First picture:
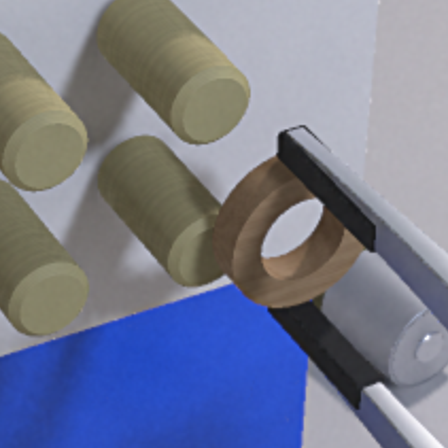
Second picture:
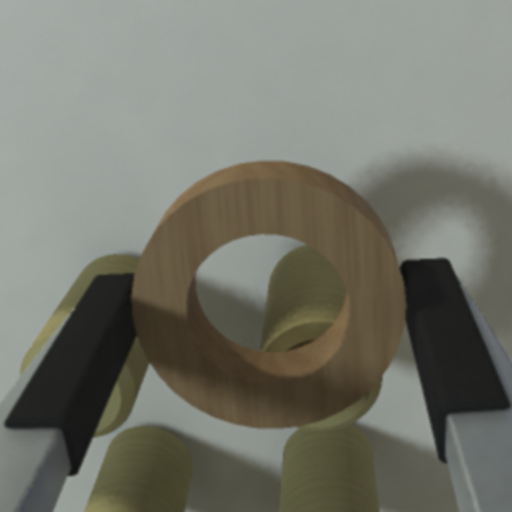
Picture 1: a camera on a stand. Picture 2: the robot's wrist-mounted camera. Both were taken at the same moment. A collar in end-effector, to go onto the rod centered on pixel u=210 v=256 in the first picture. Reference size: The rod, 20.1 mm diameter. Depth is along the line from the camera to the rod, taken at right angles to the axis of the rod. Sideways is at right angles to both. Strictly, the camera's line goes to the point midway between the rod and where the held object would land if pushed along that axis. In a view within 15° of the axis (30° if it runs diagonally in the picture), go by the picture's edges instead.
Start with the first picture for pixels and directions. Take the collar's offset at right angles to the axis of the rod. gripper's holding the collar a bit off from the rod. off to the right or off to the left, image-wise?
to the right
